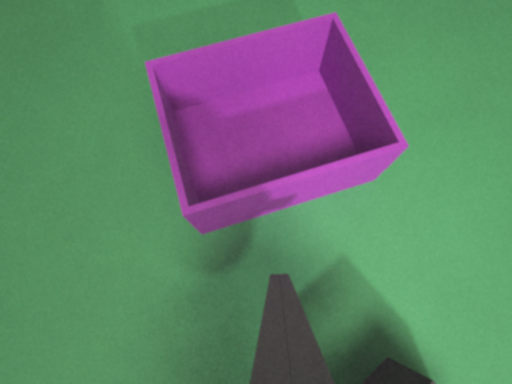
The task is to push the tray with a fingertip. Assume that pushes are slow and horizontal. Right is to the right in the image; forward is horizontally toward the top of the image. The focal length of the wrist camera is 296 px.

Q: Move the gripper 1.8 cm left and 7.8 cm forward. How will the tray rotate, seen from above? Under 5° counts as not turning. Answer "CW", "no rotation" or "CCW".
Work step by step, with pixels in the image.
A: The push goes from (279, 276) to (246, 144).
In the image, it goes mostly up.
The center of mass is at (267, 130). Projected to the push's height, it's at (268, 113).
The push's line passes left of the center of mass.
Pushing up, left of the center of mass, turns it clockwise.
Answer: CW
